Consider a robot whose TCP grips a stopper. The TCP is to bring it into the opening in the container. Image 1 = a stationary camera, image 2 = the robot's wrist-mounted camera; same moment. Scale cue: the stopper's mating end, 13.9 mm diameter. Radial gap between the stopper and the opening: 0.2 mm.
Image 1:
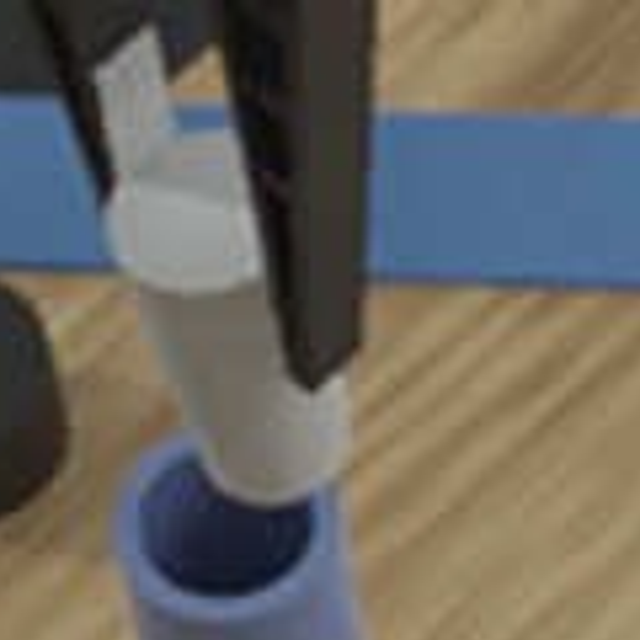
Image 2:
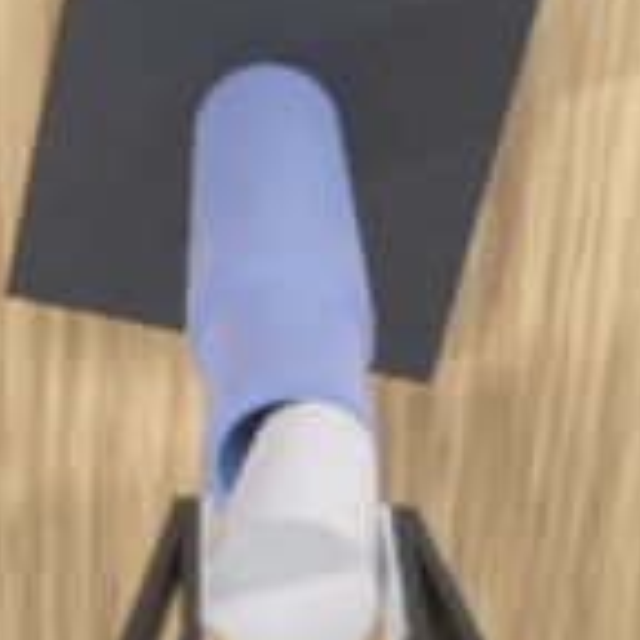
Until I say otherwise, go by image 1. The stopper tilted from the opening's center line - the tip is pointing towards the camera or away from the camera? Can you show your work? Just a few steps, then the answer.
Tip at [276, 442]
20 mm back along its center line: [228, 282]
If it were straight, that would be at [248, 298]
The difference has a component of 20.0 px away from the camera
At about 11.37 px/mm, that's 20.0 / 11.37 = 1.8 mm
Its rear end leans asin(1.8 / 20) = 5° that way, so its tip points towards the camera
Final answer: Towards
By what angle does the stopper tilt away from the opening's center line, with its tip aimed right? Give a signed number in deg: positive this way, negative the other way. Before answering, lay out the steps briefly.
Tip at [276, 442]
20 mm back along its center line: [228, 282]
If it were straight, that would be at [248, 298]
The difference has a component of 17.1 px left
At about 13.5 px/mm, that's 17.1 / 13.5 = 1.3 mm
Its rear end leans asin(1.3 / 20) = 4° that way, so its tip points right
Final answer: 4
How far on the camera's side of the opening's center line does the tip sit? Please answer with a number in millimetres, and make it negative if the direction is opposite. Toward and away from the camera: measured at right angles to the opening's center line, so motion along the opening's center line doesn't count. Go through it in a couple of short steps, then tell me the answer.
Image 1: tip at [276, 442], opening at [226, 520]
Image 2: tip at [313, 456], opening at [288, 464]
Let g be the gap along the axis, d the offset away from image 1's camera, and s the offset to the right in image 1
s ≈ 5.0 mm
In image 1 it looks 5.1 mm out along the axis: 0.53 g + 0.85 d - 0.01 s = 5.1
In image 2 it looks -0.6 mm out along the axis: 0.42 g - 0.6 d - 0.68 s = -0.6
Solving: g = 8.1 mm, d = 1.0 mm
Final answer: -1.0
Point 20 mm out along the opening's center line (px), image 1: [197, 382]
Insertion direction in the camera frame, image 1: [0.05, 0.40, 0.92]
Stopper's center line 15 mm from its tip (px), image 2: [302, 524]
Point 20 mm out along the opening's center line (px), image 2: [294, 555]
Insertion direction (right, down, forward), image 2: [0.05, -0.36, 0.93]
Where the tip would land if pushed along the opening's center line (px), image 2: [310, 422]
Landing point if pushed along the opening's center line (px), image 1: [287, 497]
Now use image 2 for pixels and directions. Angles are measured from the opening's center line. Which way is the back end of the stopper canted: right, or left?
It's canted left.
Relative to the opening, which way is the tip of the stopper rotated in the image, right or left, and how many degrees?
Right, 6 degrees
